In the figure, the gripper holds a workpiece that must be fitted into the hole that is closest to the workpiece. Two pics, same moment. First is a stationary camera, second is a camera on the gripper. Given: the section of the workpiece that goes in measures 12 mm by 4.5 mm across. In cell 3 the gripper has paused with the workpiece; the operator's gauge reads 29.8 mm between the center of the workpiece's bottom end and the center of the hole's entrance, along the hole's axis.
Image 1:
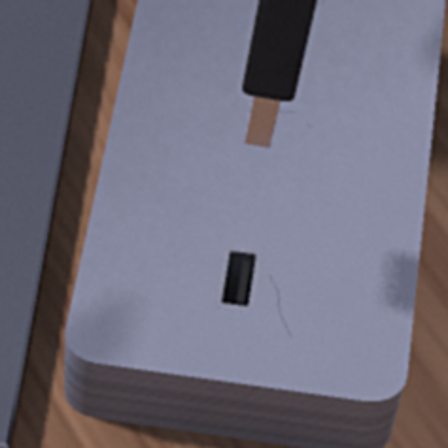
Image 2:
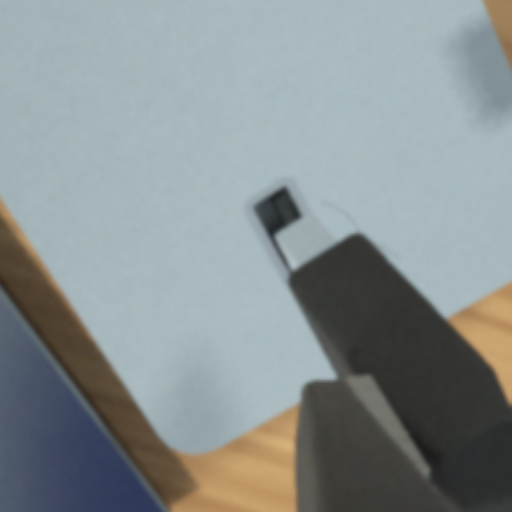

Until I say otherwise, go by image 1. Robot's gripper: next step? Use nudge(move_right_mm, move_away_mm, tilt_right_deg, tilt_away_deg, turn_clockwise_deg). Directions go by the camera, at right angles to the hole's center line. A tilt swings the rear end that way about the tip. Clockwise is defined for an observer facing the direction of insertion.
nudge(0.0, -9.2, -3, 0, -1)

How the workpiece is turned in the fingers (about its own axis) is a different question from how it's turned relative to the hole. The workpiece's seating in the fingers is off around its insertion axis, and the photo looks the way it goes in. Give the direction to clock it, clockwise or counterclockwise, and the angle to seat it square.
clockwise, 31°

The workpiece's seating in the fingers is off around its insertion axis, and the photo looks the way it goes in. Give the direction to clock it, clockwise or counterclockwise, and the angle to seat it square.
clockwise, 31°

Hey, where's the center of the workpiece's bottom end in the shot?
[261, 121]

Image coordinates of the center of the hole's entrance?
[239, 278]

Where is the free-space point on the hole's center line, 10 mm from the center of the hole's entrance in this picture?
[244, 241]

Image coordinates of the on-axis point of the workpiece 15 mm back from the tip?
[275, 54]

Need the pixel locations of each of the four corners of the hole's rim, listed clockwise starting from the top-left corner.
[229, 250], [256, 254], [248, 307], [220, 303]

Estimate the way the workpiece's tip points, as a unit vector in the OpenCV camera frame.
[-0.02, 0.52, 0.85]

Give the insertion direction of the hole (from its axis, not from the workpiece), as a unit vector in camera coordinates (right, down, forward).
[0.03, 0.53, 0.85]

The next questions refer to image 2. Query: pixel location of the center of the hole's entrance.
[289, 233]

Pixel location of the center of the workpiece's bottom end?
[315, 266]

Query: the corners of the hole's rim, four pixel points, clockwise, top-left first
[251, 206], [285, 184], [326, 260], [292, 280]

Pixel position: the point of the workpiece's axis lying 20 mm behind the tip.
[376, 339]

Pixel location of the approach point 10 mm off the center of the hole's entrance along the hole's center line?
[308, 262]

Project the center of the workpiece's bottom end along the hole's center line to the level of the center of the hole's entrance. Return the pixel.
[257, 176]

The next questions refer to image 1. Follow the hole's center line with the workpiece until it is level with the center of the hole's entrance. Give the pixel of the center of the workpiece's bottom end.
[244, 239]

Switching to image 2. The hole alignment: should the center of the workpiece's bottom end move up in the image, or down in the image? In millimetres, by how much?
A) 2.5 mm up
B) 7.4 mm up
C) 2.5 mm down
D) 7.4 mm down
D

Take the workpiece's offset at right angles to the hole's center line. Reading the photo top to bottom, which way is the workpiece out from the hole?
Toward the top

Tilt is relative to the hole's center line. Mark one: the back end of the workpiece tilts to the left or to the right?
right

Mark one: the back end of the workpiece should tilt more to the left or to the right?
left

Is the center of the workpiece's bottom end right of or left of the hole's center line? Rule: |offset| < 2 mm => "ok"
Left

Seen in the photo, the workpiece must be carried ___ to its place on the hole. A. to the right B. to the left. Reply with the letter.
A
